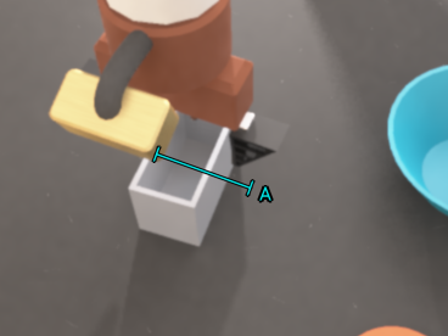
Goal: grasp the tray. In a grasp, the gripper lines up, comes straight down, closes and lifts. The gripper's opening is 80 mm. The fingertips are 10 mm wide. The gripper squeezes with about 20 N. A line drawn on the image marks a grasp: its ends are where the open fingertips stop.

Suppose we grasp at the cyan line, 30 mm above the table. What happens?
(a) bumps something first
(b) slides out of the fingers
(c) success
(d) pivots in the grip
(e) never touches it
c
